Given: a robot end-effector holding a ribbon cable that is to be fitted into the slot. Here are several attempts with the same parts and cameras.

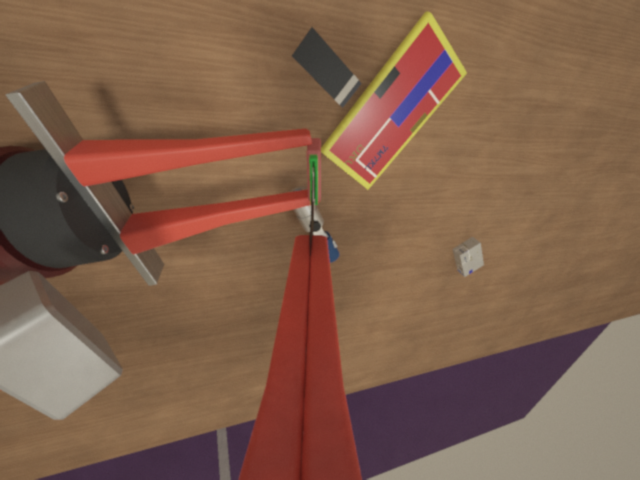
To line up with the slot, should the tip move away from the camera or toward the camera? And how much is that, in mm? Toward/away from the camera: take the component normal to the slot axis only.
0 mm
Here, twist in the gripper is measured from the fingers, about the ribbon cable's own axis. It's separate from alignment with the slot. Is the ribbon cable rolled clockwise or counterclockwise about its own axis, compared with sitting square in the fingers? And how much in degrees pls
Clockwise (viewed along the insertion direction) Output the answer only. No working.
0.0°
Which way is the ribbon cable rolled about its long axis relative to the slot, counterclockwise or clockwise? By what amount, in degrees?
0.0°
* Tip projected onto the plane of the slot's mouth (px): [313, 183]

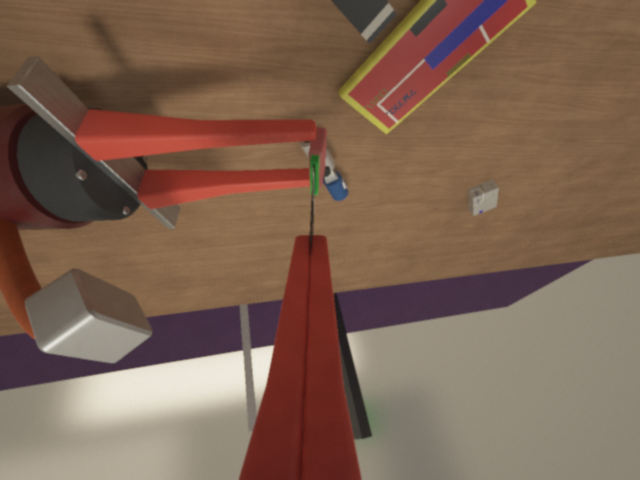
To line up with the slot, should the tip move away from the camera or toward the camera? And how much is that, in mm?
2 mm away
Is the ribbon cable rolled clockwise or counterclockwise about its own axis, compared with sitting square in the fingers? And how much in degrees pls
0.0°
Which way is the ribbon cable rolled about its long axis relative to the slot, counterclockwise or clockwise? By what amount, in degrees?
2.7° counterclockwise
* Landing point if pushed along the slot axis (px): [315, 177]

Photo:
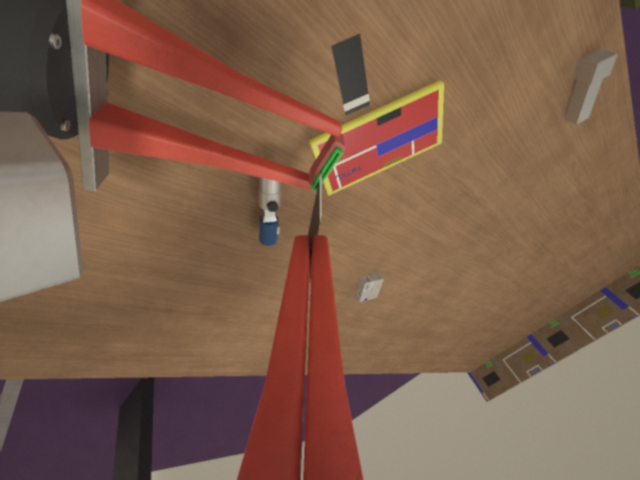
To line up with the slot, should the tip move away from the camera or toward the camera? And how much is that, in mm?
5 mm toward
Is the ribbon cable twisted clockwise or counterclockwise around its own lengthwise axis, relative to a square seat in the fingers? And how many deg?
0.2° clockwise
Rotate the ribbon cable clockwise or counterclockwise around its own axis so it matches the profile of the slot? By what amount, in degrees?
30.4° clockwise
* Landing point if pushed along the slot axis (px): [321, 179]

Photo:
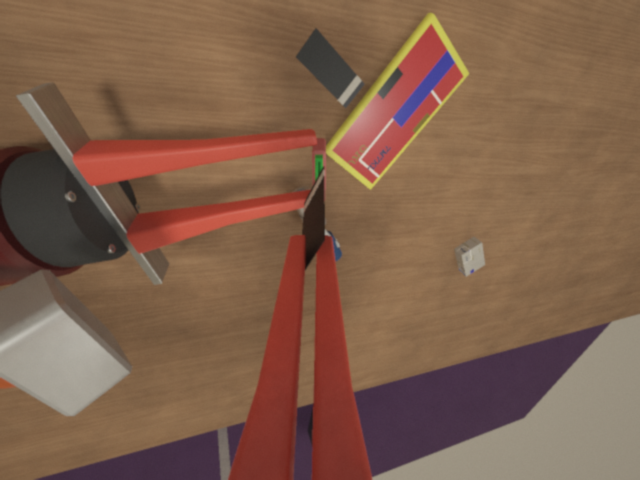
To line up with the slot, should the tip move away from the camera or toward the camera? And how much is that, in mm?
1 mm away
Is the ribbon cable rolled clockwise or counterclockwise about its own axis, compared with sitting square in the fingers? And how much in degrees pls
25.8° clockwise
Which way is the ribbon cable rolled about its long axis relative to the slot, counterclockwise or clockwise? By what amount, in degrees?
25.8° clockwise
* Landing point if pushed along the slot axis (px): [314, 182]
